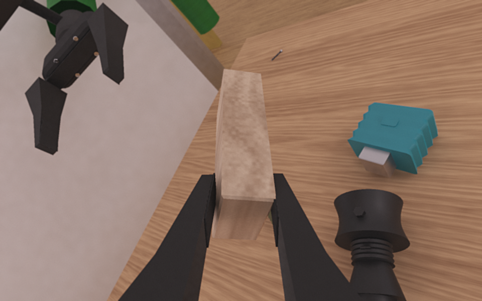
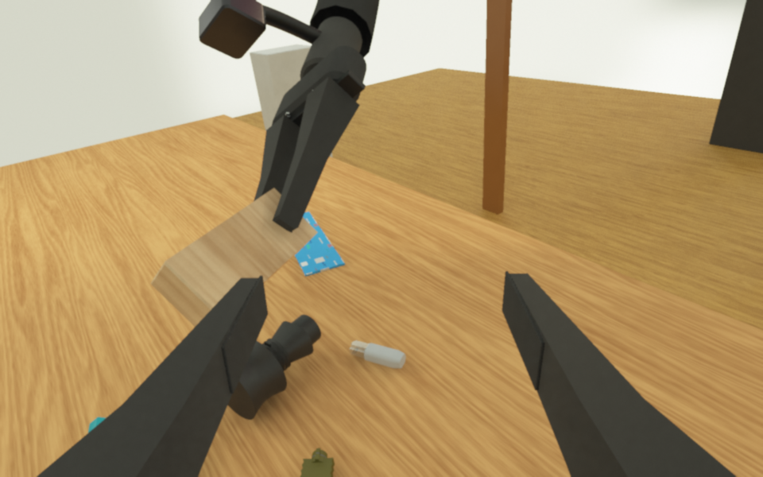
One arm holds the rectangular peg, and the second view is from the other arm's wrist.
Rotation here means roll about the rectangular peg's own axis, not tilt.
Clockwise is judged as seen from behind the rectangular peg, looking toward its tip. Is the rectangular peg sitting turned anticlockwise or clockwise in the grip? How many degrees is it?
11° clockwise

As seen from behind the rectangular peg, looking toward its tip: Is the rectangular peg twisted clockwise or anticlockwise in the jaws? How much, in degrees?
11° clockwise

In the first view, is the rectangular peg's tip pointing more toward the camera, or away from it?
away

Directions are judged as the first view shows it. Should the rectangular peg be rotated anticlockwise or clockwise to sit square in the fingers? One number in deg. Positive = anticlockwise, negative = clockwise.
11

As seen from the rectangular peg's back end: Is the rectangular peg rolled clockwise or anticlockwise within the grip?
clockwise
